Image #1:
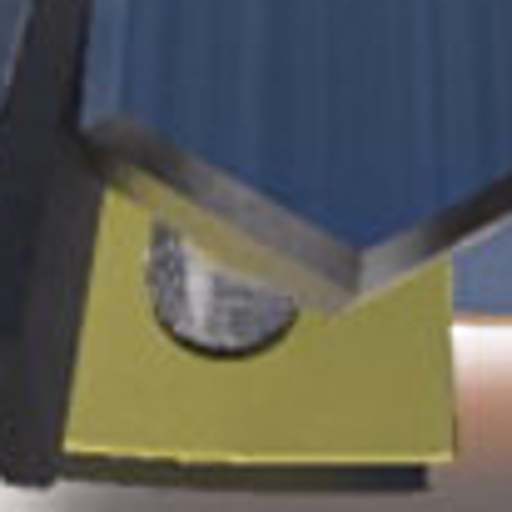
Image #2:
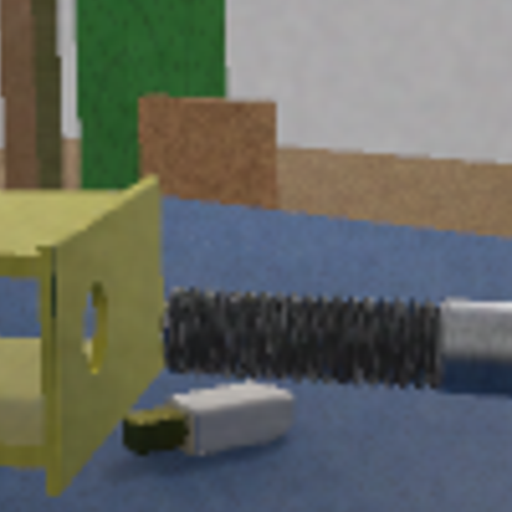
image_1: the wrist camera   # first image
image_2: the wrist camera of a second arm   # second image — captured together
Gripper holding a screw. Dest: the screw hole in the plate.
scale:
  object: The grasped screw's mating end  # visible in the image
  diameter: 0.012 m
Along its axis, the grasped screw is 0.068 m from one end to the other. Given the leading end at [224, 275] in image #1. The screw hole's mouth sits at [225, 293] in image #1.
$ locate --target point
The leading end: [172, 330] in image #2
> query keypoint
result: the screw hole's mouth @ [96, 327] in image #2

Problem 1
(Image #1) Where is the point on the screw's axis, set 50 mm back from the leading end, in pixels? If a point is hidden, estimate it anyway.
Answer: [301, 123]
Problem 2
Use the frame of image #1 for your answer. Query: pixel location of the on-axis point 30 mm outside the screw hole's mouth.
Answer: [225, 233]
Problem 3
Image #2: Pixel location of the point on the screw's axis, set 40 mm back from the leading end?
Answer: [481, 348]
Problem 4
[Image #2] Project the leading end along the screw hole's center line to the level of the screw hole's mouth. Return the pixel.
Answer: [96, 327]
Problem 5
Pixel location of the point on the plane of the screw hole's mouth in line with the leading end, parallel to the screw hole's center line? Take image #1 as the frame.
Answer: [224, 293]
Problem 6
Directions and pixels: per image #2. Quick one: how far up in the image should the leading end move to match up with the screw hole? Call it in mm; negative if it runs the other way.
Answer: 0.0
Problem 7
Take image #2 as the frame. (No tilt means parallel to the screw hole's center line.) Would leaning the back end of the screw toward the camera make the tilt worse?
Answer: Yes
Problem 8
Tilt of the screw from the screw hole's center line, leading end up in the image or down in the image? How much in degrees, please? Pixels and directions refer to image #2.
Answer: up, 1°
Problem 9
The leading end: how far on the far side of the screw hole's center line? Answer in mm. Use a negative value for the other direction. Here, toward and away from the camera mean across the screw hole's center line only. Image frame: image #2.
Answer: 0.1
